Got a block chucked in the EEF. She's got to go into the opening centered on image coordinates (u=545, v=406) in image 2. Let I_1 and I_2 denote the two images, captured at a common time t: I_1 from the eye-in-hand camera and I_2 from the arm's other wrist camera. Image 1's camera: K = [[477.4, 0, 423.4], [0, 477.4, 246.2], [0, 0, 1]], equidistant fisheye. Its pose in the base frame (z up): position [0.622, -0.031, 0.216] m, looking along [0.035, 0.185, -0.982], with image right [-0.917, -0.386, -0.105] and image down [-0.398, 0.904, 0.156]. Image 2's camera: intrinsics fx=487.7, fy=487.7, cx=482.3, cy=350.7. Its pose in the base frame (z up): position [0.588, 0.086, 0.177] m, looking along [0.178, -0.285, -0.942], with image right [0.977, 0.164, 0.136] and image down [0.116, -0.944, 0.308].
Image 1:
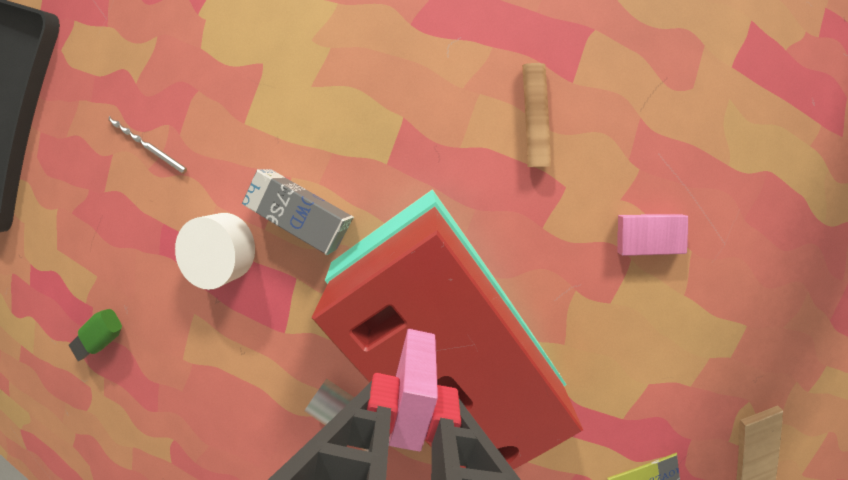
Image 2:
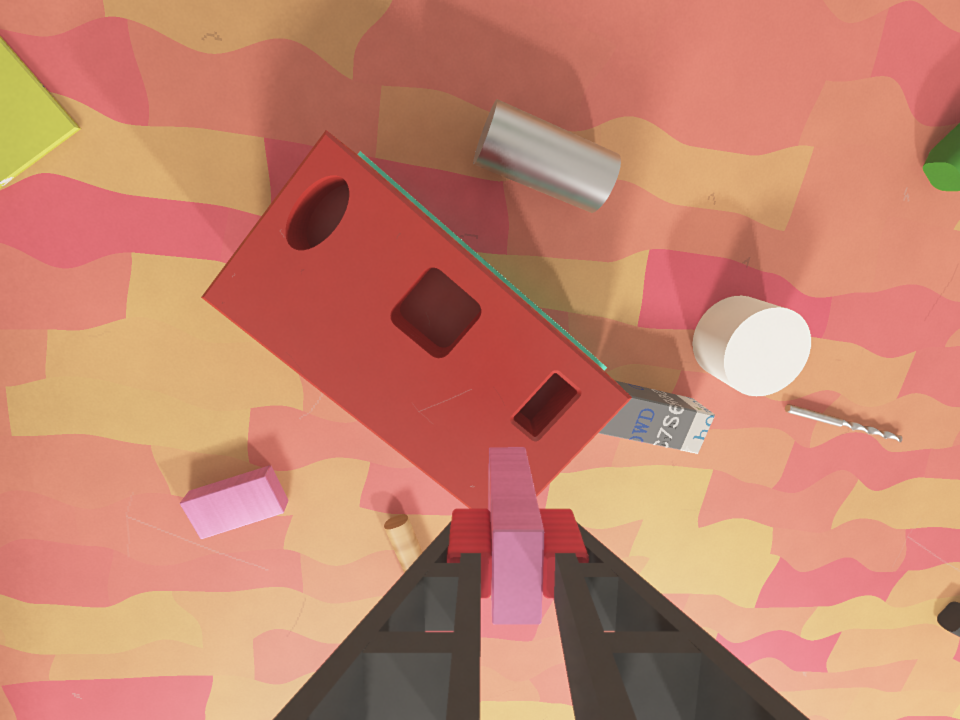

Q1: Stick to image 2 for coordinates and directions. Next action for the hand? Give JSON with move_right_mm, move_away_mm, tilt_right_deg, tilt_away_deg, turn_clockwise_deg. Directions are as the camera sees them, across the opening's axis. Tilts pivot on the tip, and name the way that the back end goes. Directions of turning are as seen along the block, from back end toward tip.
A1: {"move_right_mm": 14.1, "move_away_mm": -5.6, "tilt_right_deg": 0, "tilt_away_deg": -1, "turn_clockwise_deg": 41}
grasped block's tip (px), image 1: (415, 356)
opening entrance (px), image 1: (377, 328)
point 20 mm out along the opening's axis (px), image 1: (372, 356)
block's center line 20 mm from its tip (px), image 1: (413, 393)
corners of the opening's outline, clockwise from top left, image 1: (350, 332), (390, 305), (405, 324), (365, 349)
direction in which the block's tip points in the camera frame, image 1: [0.00, -0.29, 0.96]
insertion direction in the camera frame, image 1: [0.00, -0.30, 0.95]
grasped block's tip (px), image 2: (506, 482)
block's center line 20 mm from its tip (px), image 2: (512, 533)
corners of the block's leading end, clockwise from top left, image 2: (488, 446), (525, 446), (524, 517), (488, 517)
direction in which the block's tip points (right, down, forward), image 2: [-0.01, -0.21, 0.98]
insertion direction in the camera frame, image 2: [0.00, -0.20, 0.98]
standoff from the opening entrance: 29.5 mm
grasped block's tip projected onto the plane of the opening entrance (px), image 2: (501, 435)
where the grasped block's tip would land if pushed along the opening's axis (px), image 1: (416, 314)

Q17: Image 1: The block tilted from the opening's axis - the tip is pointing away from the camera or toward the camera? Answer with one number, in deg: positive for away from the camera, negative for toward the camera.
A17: 1
